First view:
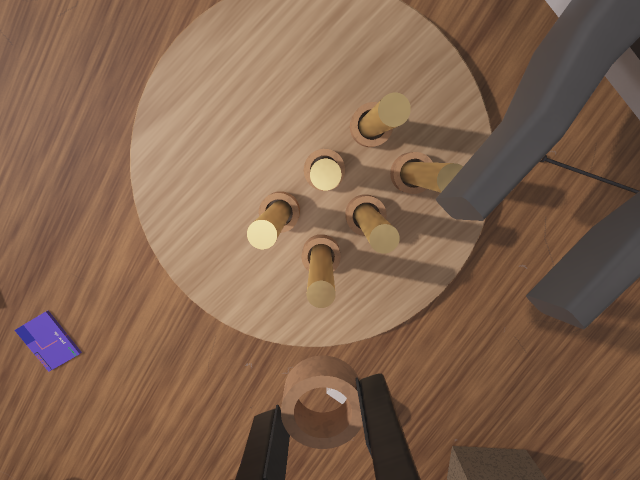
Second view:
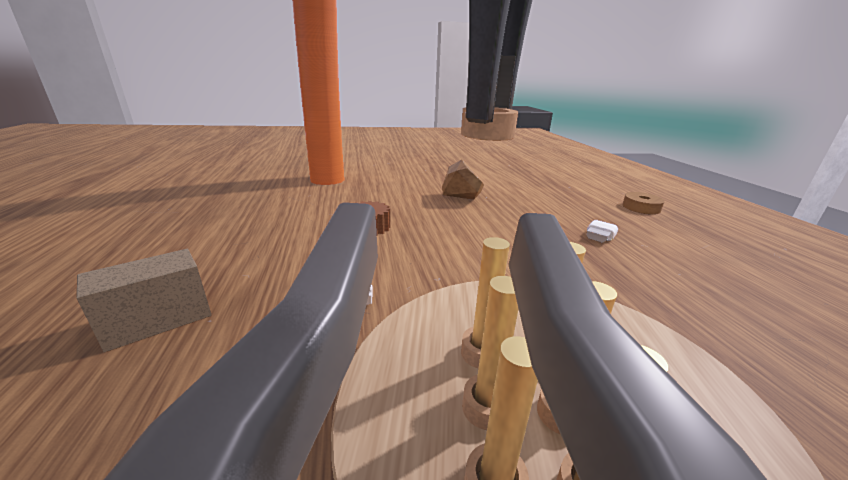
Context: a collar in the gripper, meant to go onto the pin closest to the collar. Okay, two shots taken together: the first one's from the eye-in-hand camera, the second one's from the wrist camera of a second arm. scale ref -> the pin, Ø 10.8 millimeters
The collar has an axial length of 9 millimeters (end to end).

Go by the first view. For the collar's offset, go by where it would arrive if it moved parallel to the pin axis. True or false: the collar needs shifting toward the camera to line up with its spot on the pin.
True
